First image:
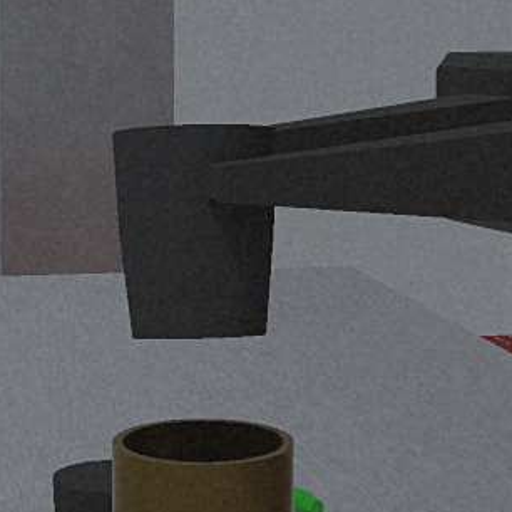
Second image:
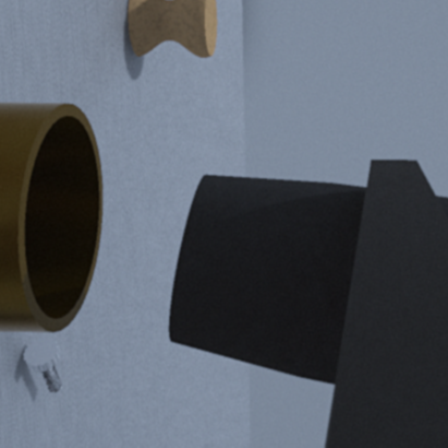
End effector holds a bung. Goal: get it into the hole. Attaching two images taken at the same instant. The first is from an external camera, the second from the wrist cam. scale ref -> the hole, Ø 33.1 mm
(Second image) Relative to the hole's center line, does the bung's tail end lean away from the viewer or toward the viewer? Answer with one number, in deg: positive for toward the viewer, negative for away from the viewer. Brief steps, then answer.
If it were straight, the bung would be seen about 79° from end-on
It's seen about 83° from end-on
Its tail end leans 83 - 79 = 4° away from the viewer, so its leading end points toward the viewer
Answer: -4
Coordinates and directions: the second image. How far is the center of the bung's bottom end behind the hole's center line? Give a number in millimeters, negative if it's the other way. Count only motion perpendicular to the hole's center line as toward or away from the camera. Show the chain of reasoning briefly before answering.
The second image: leading end at (190, 256), hole at (67, 215)
The first image: leading end at (199, 336), hole at (203, 440)
Let g be the gap along the axis, d the offset away from the second image's camera, and s the offset downward in the second image
s ≈ 6.5 mm
In the second image it looks 19.7 mm out along the axis: 0.94 g + 0.34 d - 0.01 s = 19.7
In the first image it looks -0.8 mm across the axis (right is positive): -0.98 d + 0.21 s = -0.8
Solving: g = 20.2 mm, d = 2.2 mm
Answer: 2.2
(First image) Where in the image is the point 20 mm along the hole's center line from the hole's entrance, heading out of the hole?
(203, 343)
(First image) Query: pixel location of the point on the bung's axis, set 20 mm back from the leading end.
(196, 239)
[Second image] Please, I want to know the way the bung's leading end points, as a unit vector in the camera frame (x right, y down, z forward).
[-0.98, -0.17, -0.04]
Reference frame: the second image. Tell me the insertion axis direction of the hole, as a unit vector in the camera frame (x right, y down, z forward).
[-1.00, -0.01, -0.01]
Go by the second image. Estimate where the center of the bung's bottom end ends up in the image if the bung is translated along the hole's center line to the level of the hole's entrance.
(69, 255)
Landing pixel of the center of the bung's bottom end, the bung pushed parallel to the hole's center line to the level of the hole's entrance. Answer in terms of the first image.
(199, 432)
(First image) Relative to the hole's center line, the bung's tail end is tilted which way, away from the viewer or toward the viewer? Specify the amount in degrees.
9° away
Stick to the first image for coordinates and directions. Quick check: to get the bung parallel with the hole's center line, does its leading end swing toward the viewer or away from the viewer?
Away
